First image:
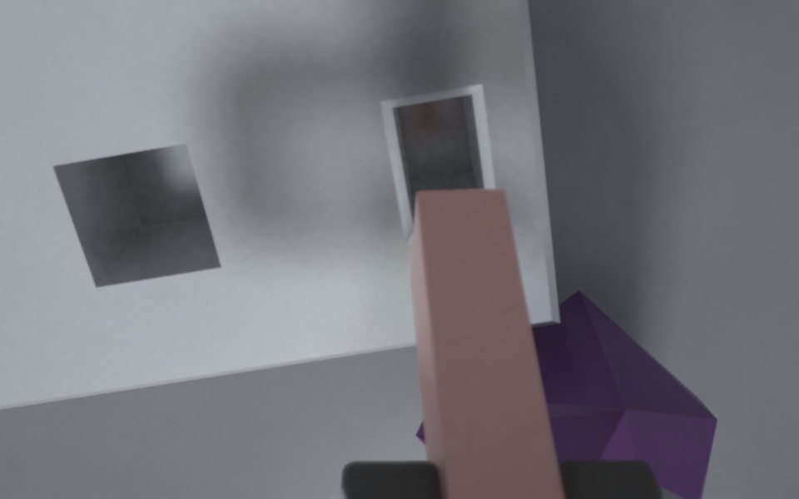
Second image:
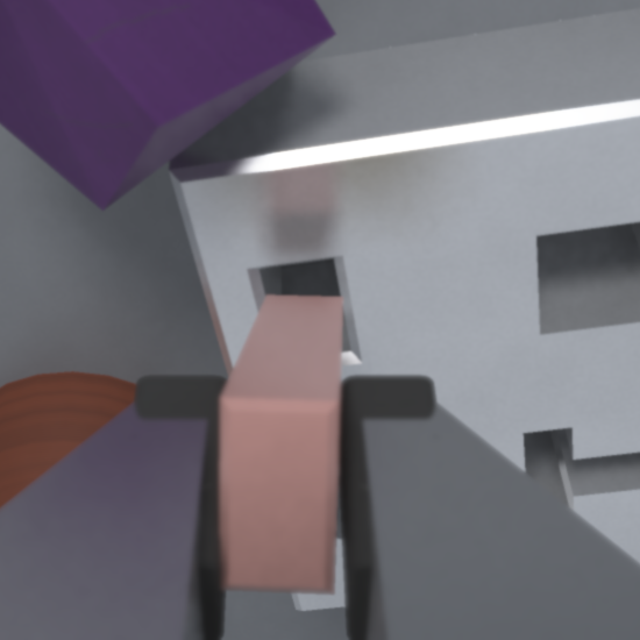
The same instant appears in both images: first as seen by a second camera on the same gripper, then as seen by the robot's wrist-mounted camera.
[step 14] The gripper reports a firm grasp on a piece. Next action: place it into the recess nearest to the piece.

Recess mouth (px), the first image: [442, 168]
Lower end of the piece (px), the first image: [453, 231]
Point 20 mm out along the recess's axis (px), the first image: [452, 214]
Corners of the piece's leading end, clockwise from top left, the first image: [422, 190], [494, 188], [480, 266], [416, 269]
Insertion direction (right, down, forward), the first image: [-0.02, -0.39, 0.92]
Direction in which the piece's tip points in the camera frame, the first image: [-0.07, -0.80, 0.59]
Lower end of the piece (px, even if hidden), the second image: [303, 359]
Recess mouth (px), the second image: [306, 317]
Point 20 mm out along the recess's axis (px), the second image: [308, 407]
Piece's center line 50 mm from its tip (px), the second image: [283, 466]
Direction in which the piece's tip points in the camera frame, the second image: [0.06, -0.16, 0.99]
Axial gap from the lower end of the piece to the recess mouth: 14.5 mm
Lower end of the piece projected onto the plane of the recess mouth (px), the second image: [302, 296]
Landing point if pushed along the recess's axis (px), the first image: [446, 196]
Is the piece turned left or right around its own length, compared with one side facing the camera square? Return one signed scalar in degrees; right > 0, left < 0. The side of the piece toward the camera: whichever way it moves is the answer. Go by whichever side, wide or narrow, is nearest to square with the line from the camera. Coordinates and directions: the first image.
9.5
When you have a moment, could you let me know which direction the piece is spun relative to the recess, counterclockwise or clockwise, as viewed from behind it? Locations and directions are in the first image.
Clockwise
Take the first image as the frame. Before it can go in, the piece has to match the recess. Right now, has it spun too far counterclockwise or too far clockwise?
clockwise
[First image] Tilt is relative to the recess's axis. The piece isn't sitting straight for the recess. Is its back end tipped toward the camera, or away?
Away
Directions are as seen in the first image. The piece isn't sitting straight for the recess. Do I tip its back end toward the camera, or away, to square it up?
Toward
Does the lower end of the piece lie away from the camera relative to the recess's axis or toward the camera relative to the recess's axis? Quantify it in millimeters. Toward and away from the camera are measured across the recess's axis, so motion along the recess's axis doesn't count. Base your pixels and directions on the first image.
Away, 4.5 mm
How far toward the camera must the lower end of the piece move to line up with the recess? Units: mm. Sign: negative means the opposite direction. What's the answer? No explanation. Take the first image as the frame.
4.5
